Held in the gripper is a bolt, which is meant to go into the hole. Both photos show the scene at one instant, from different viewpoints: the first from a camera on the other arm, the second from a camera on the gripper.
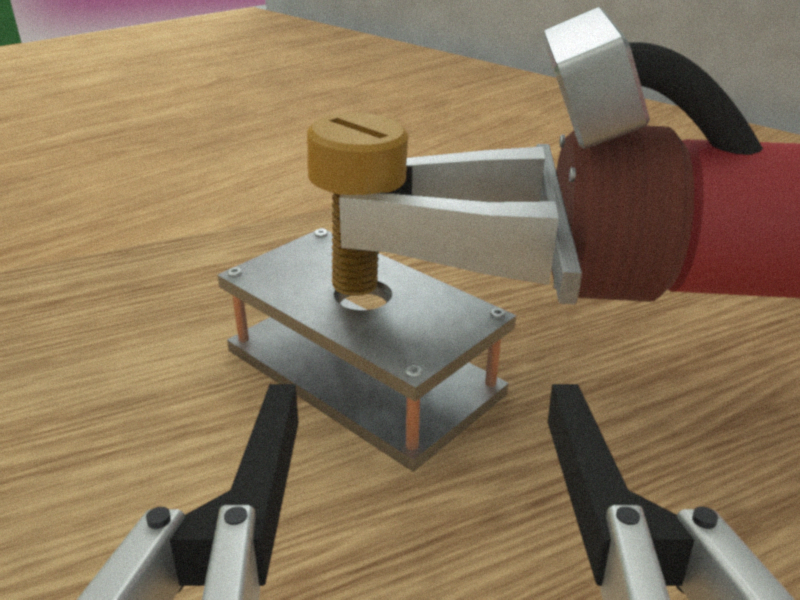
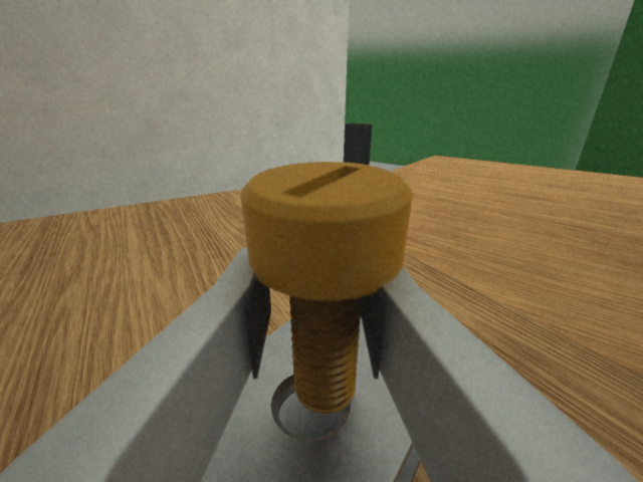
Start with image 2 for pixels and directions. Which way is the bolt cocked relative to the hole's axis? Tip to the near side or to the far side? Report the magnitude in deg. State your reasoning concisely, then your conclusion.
If it were straight, the bolt would be seen about 40° from end-on
It's seen about 38° from end-on
Its tail end leans 40 - 38 = 2° to the near side, so its tip points to the far side
So: Far side, 2°
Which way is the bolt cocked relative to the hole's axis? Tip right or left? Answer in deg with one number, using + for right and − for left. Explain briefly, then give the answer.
Tip at (324, 386)
50 mm back along its center line: (325, 252)
If it were straight, that would be at (327, 248)
The difference has a component of 1.8 px left
At about 3.93 px/mm, that's 1.8 / 3.93 = 0.5 mm
Its tail end leans asin(0.5 / 50) = 1° that way, so its tip points right
So: +1
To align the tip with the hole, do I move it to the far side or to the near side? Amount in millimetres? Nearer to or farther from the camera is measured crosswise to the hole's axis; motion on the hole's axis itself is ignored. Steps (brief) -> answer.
Image 2: tip at (324, 386), hole at (310, 401)
Image 1: tip at (354, 284), hole at (363, 293)
Let g be the gap along the axis, d the offset away from image 2's camera, and s the offset to the right in image 2
s ≈ 4.5 mm
In image 2 it looks 4.3 mm out along the axis: 0.62 g + 0.79 d - 0.03 s = 4.3
In image 1 it looks 4.1 mm out along the axis: 0.85 g + 0.08 d + 0.52 s = 4.1
Solving: g = 1.7 mm, d = 4.3 mm
So: Near side, 4.3 mm
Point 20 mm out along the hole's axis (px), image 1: (362, 252)
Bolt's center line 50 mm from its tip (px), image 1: (357, 175)
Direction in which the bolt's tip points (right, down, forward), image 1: [-0.05, 0.83, 0.55]
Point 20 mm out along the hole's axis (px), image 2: (310, 353)
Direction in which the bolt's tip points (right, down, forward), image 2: [0.01, 0.89, 0.46]
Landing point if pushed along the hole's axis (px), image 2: (324, 390)
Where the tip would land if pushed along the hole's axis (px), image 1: (354, 287)
